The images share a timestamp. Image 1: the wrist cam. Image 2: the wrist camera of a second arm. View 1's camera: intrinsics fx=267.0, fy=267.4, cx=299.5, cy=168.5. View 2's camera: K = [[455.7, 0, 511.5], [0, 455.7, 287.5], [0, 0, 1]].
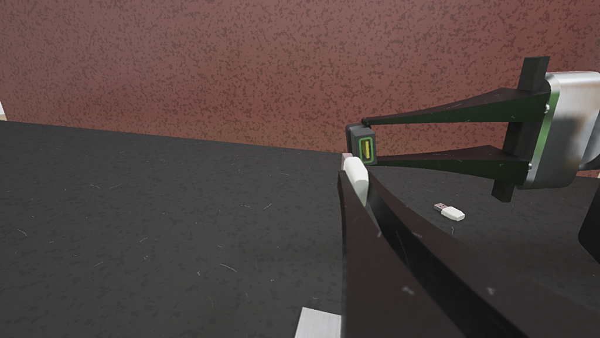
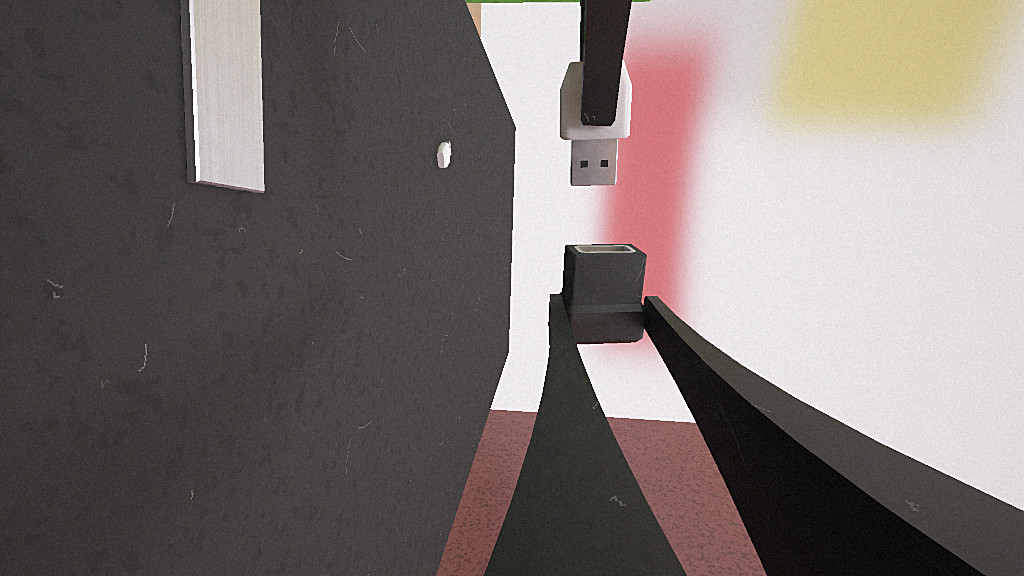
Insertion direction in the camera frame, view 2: [-0.02, 0.94, 0.33]
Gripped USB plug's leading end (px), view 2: [592, 184]
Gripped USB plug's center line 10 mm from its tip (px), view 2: [593, 146]
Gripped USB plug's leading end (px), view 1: [345, 164]
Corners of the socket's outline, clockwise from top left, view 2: [577, 246], [625, 246], [632, 251], [583, 252]
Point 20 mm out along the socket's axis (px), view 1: [376, 163]
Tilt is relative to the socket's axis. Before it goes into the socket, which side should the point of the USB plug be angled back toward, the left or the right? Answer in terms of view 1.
It should be angled back toward the right.
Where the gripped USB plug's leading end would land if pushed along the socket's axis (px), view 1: [341, 155]
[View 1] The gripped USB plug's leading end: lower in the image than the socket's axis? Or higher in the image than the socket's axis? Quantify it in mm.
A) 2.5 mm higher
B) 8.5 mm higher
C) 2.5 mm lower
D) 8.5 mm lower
C
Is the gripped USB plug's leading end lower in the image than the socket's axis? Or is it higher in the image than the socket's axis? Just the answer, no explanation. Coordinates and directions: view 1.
Lower
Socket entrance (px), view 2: [604, 249]
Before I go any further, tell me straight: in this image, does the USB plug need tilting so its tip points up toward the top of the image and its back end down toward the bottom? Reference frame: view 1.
No
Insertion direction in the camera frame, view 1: [-0.01, -0.37, 0.93]
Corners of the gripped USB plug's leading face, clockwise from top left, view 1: [342, 153], [351, 153], [349, 175], [340, 175]
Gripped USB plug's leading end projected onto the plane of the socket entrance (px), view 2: [588, 236]
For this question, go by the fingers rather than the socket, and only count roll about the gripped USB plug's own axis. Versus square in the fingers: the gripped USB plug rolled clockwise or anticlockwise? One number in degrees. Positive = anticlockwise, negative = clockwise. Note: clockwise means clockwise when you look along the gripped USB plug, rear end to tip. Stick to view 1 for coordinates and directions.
0
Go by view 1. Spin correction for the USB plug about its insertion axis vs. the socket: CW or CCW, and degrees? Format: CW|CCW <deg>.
CCW 10
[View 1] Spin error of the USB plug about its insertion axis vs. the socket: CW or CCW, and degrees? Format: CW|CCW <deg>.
CW 10
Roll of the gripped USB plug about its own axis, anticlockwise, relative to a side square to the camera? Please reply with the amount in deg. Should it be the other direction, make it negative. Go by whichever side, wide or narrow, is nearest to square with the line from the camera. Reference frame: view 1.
-28
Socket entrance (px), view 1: [366, 150]
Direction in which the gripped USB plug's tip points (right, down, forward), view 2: [0.03, 0.93, 0.36]
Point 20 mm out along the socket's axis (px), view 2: [611, 168]
